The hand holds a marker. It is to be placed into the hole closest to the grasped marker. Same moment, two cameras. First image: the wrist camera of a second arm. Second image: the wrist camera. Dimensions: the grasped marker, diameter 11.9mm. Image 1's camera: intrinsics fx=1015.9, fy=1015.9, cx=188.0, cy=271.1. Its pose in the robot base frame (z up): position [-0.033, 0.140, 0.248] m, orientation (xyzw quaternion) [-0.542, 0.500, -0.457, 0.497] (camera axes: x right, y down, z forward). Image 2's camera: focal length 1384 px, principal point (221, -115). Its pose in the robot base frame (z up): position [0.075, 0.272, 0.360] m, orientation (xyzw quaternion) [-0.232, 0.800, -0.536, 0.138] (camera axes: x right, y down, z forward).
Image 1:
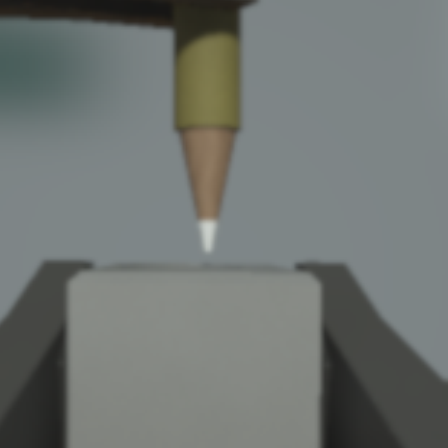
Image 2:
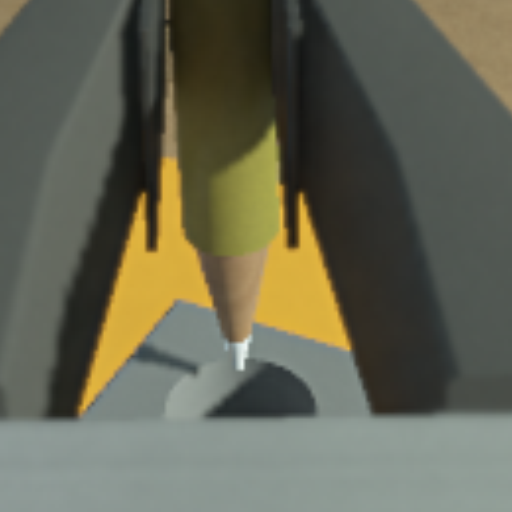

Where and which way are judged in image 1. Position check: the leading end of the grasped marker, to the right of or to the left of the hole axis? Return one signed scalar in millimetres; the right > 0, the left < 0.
4.3
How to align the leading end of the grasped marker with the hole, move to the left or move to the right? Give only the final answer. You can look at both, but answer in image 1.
left
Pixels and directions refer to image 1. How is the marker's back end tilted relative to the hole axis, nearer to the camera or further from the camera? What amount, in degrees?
1° further
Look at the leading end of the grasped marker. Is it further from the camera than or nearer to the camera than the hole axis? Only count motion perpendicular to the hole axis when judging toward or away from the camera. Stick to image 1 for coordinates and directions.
further
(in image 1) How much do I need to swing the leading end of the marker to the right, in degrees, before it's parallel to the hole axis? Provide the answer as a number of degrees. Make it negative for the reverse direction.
-1
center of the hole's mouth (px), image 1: (182, 265)
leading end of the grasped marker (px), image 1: (207, 251)
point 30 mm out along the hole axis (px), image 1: (184, 88)
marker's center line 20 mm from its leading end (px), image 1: (207, 136)
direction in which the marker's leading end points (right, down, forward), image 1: [0.00, 1.00, 0.00]
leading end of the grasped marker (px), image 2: (238, 367)
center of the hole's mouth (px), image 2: (240, 409)
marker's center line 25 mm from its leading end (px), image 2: (229, 199)
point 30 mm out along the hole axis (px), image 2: (235, 203)
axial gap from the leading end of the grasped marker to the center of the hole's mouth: 2.3 mm
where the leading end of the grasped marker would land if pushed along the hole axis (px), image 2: (238, 382)
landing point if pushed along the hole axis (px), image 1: (207, 265)
